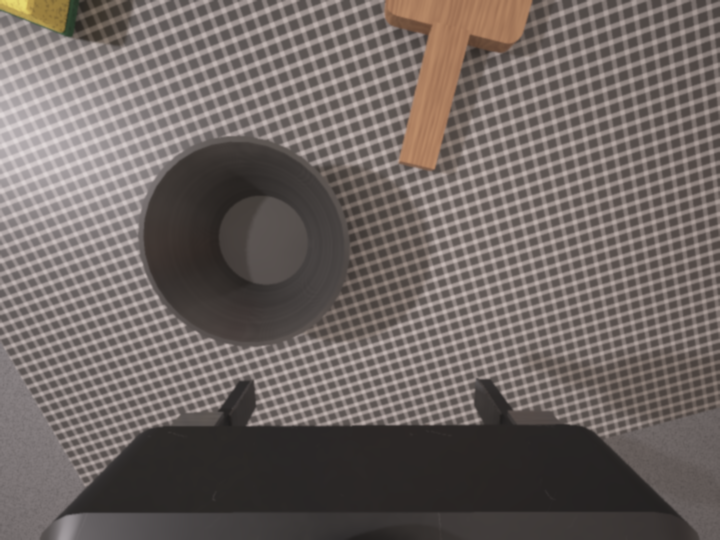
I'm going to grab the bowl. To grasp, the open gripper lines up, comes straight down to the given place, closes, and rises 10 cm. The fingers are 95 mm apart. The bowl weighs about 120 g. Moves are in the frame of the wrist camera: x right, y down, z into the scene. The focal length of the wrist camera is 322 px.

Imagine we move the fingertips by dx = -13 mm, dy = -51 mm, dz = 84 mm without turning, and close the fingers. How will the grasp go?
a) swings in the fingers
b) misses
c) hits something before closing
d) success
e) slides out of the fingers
a

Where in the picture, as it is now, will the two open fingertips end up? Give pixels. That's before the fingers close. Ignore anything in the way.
(275, 274) and (412, 272)

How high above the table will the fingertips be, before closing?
42 mm

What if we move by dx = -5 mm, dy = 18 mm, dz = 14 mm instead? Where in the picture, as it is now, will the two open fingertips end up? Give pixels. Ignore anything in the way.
(253, 420) and (452, 419)

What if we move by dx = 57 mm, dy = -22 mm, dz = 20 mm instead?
(382, 333) and (574, 332)
